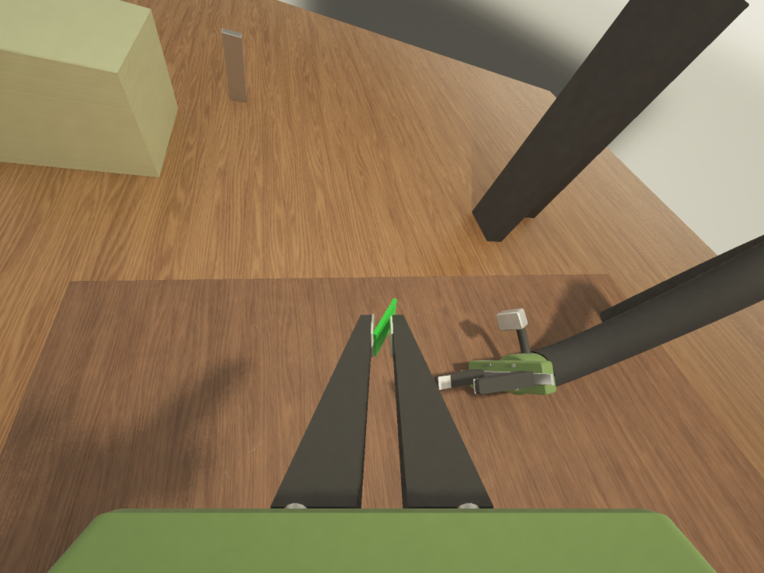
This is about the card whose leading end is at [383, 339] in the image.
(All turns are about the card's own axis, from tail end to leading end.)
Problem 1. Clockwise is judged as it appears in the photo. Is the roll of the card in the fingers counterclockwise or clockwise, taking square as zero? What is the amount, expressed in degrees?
28° clockwise

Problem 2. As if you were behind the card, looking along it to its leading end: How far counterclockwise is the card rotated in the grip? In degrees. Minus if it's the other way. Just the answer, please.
-28

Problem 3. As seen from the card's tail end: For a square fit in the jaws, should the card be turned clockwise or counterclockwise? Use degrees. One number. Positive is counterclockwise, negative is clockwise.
28

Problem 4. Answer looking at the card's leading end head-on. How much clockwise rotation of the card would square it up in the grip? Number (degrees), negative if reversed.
28
